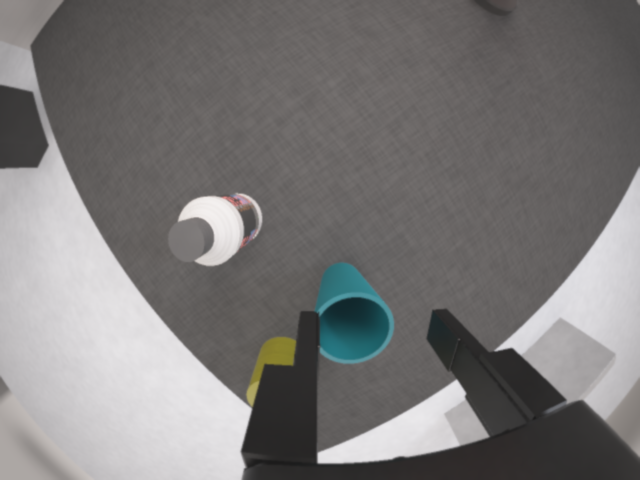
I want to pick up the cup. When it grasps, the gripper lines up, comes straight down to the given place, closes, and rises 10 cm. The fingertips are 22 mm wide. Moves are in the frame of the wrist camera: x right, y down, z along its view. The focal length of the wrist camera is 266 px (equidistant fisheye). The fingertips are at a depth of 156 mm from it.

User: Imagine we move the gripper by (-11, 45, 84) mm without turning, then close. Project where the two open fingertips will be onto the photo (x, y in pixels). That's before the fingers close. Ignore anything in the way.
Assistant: (307, 342) and (381, 342)

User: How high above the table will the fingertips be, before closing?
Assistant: 62 mm

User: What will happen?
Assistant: A finger catches its edge, and pushes it aside.
